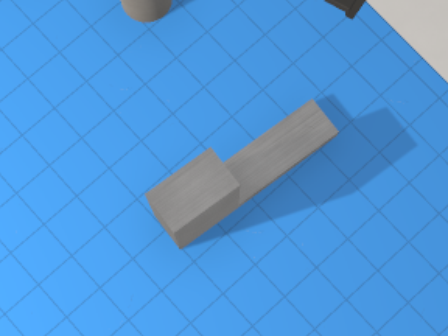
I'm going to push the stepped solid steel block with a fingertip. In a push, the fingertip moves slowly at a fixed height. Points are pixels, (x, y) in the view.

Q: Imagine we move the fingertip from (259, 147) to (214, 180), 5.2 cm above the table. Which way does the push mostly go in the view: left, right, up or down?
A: left

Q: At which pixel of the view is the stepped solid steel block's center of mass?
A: (211, 191)

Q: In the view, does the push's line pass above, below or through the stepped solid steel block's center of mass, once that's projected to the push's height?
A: Through it

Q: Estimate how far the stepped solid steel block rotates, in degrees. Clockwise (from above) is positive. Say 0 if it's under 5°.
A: 0
